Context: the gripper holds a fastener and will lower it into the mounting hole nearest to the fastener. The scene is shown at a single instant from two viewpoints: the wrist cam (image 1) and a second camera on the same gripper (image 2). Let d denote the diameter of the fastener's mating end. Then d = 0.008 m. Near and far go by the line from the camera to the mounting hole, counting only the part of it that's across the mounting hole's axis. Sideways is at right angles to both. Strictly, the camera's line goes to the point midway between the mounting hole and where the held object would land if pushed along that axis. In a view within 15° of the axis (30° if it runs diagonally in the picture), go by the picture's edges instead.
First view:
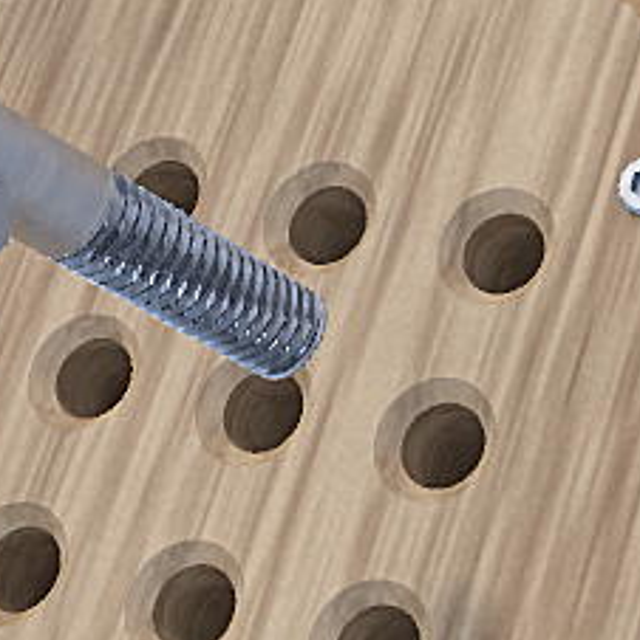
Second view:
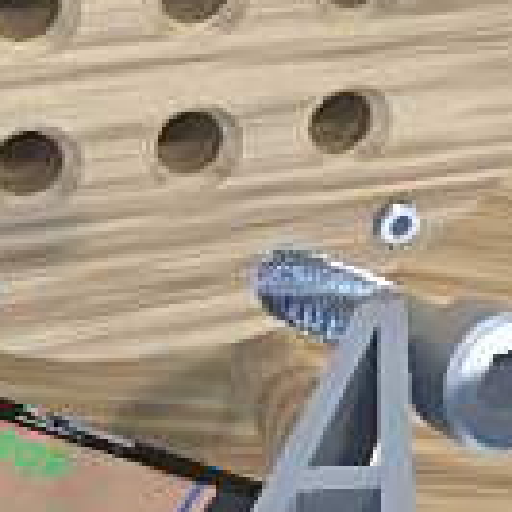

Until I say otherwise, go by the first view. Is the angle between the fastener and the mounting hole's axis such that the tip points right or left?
Right
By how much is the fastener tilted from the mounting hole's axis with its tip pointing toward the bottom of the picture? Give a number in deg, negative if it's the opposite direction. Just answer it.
+8
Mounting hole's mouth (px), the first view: [434, 439]
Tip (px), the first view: [292, 336]
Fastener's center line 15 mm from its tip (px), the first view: [149, 253]
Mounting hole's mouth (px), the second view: [194, 150]
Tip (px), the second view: [287, 281]
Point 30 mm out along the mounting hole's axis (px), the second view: [292, 290]
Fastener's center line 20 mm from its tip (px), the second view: [376, 323]
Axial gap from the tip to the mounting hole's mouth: 0.028 m
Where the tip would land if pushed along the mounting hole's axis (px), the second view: [195, 150]
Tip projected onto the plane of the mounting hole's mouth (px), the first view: [434, 439]
